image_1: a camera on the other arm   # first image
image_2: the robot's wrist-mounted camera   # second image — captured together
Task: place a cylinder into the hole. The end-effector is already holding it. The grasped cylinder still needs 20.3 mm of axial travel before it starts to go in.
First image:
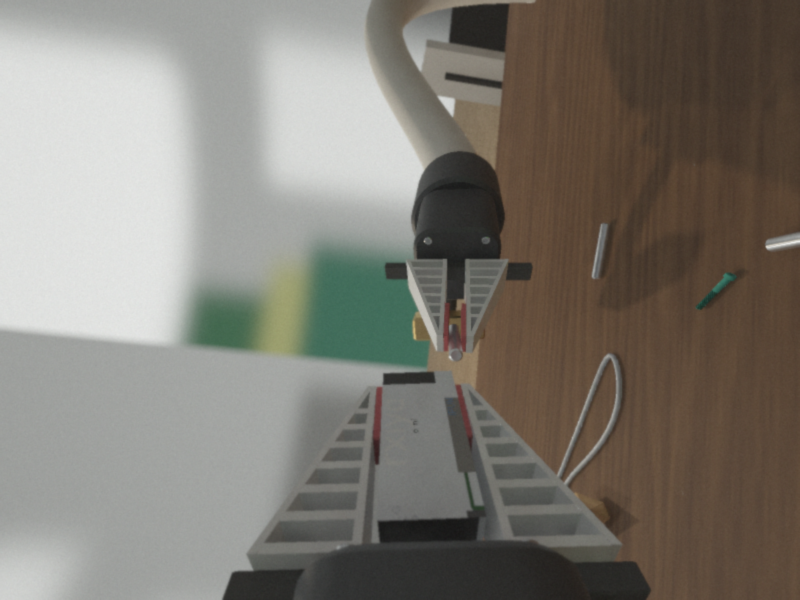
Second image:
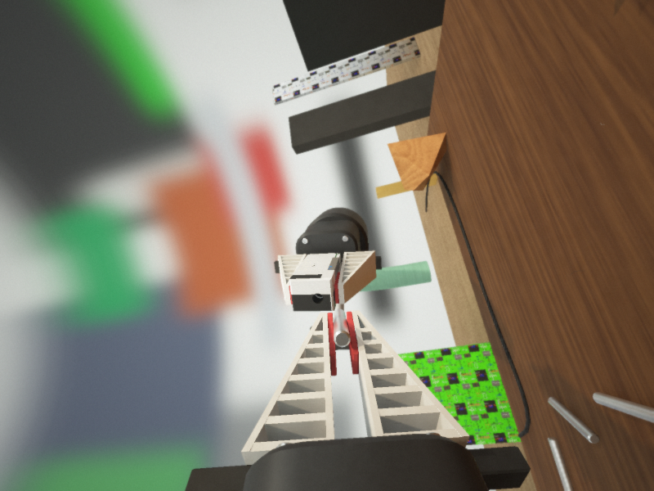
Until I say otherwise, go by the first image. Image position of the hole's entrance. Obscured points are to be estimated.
(426, 387)
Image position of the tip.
(455, 355)
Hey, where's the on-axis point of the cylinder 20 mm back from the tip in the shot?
(454, 341)
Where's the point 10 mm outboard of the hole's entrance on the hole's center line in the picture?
(424, 371)
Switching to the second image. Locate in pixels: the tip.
(339, 314)
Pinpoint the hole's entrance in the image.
(317, 298)
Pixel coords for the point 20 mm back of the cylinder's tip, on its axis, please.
(340, 323)
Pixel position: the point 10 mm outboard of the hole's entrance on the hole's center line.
(314, 305)
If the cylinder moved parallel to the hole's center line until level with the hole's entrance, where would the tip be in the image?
(342, 297)
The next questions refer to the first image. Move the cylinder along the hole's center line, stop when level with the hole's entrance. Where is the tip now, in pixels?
(464, 386)
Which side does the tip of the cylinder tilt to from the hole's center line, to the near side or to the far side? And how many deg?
17 degrees to the near side
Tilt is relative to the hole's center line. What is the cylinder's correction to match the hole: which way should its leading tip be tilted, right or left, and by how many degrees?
Right, 5 degrees
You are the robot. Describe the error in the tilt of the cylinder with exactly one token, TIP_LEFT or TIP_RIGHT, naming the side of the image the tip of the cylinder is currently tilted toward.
TIP_LEFT
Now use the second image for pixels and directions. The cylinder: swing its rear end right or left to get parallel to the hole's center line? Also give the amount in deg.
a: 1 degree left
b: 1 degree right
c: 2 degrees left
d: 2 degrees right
c
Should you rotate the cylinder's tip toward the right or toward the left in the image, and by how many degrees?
Toward the right, 2°
